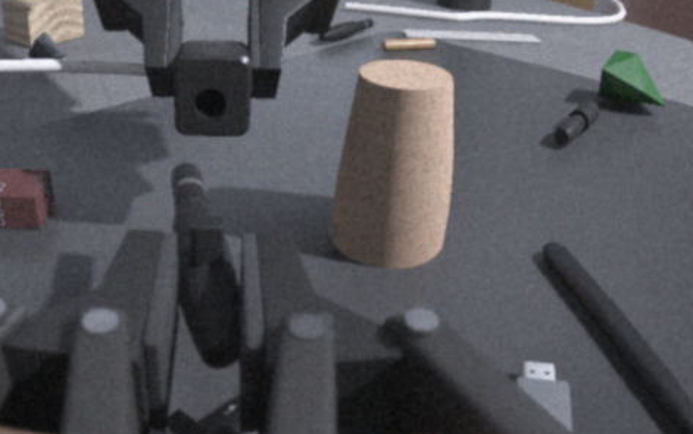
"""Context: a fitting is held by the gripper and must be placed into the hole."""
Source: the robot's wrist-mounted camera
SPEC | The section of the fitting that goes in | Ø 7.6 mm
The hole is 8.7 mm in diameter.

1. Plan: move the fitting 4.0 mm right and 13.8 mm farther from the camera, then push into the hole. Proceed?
No. That move goes the wrong way. Swing the fitting's tail end 9 deg left, pivoting on its tip. Move the fitting 4.0 mm right and 13.8 mm closer to the camera. Then slide it straight in.
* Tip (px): (185, 175)
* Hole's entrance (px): (210, 104)
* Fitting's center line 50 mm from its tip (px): (211, 309)
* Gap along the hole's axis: 15.4 mm
